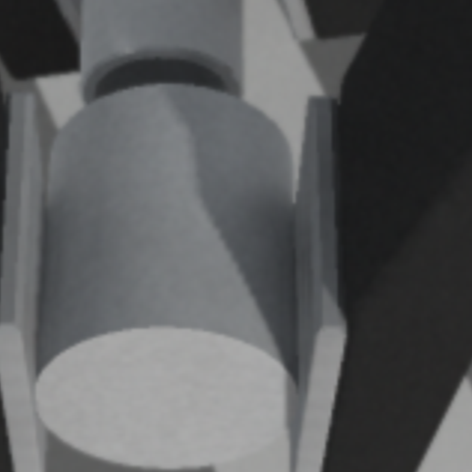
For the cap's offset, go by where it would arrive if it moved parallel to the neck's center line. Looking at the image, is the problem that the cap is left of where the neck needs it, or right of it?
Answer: It's right of it.
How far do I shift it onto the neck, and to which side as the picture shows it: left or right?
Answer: 0.7 mm to the left
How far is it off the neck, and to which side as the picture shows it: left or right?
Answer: 0.7 mm to the right
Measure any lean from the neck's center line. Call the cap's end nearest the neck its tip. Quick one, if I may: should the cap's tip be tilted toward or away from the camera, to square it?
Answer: Toward
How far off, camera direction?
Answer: 1.3 mm too far from the camera.
